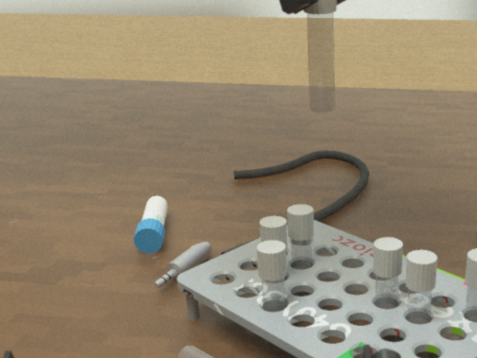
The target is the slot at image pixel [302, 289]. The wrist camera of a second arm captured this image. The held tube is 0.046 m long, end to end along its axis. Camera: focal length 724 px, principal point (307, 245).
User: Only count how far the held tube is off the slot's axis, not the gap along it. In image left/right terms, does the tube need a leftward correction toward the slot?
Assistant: Yes
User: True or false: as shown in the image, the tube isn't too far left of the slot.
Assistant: True
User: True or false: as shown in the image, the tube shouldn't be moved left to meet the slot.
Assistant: False
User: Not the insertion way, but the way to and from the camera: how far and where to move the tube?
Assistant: 6.2 mm farther from the camera
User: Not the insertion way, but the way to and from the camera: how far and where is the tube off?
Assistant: 6.2 mm too close to the camera
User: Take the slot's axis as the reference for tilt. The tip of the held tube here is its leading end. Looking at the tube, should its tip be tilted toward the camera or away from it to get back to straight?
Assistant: toward
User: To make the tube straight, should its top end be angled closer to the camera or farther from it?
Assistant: It should be angled farther from the camera.
